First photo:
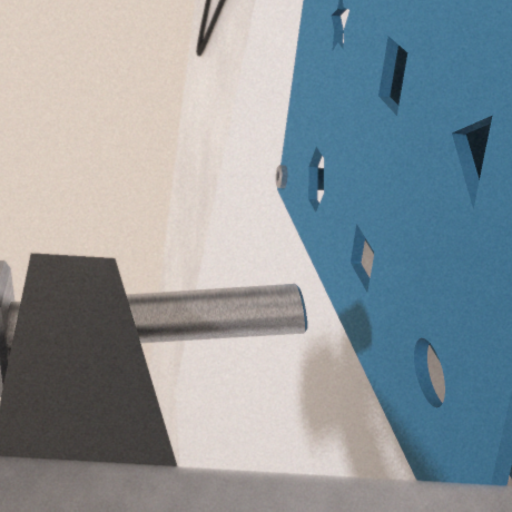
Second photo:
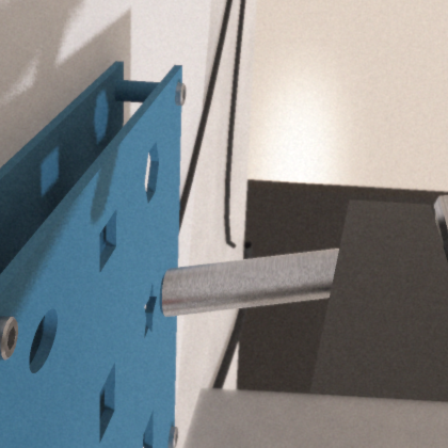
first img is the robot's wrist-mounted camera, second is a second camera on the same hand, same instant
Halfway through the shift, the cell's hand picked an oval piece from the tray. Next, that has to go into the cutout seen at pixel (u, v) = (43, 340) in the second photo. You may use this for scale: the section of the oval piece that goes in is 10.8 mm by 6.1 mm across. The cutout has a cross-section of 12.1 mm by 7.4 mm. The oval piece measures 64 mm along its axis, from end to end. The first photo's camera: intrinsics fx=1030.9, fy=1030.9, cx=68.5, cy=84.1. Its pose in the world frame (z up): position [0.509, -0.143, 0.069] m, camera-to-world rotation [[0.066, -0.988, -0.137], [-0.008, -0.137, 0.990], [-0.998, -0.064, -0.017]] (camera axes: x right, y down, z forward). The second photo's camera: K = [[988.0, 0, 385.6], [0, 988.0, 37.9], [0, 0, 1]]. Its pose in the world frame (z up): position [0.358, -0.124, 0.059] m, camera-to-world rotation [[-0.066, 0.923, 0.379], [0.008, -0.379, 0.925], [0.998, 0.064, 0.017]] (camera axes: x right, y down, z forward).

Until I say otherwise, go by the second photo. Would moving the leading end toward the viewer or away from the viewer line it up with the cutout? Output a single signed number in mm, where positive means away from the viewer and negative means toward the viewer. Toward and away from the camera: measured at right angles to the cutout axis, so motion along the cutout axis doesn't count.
-13.7

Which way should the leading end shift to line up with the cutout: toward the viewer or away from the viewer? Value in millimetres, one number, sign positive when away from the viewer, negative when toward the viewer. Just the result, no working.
-13.7

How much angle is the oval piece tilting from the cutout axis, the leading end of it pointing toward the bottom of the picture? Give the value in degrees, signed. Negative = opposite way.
+10

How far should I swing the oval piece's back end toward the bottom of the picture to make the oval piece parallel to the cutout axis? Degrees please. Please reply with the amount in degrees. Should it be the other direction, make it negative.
+10

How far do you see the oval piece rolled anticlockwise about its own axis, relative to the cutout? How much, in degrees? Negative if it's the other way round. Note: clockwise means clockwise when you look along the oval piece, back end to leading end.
+2

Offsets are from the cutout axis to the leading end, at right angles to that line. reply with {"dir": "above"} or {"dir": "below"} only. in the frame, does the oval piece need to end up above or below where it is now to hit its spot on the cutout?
{"dir": "below"}

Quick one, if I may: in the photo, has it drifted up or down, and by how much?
Up, 7.9 mm

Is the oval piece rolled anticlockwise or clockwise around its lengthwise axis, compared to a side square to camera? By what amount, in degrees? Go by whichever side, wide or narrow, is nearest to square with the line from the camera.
Anticlockwise, 28 degrees
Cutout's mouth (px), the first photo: (428, 371)
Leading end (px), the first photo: (302, 307)
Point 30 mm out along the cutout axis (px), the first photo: (207, 358)
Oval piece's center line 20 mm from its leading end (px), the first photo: (168, 316)
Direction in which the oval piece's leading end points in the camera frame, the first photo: [0.99, -0.08, -0.08]
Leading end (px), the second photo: (165, 292)
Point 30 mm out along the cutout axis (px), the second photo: (255, 352)
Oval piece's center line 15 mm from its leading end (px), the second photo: (259, 281)
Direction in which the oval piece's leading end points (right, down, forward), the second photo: [-0.99, 0.11, -0.03]
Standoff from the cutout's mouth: 13.8 mm
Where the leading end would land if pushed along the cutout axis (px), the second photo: (77, 287)
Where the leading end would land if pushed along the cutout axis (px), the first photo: (393, 313)

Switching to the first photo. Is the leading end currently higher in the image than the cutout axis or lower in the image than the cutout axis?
Higher

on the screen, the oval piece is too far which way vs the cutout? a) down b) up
b

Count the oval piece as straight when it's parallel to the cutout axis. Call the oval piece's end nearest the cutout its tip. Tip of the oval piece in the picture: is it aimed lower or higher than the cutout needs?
higher

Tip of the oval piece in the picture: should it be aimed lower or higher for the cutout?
lower
